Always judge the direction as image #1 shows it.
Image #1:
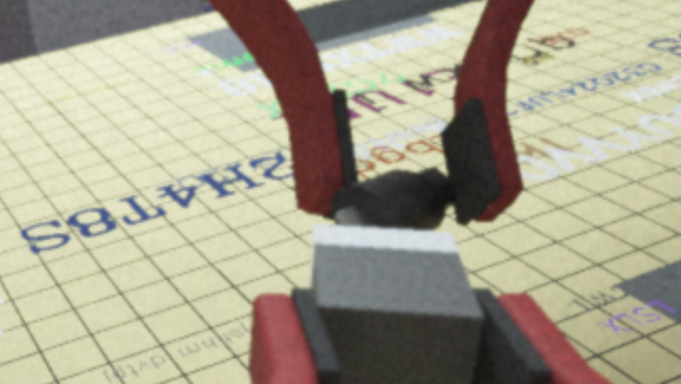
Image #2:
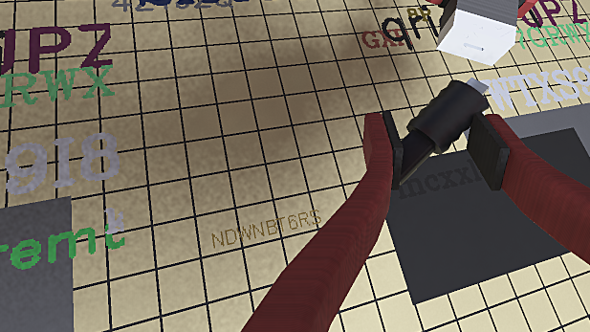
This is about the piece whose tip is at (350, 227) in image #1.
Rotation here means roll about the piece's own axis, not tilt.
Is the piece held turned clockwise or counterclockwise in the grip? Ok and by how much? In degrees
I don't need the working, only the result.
25° clockwise
